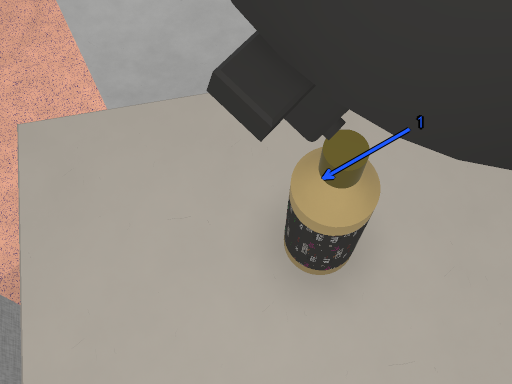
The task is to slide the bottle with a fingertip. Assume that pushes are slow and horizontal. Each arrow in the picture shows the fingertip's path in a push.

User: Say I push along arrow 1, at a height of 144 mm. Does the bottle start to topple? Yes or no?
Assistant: Yes
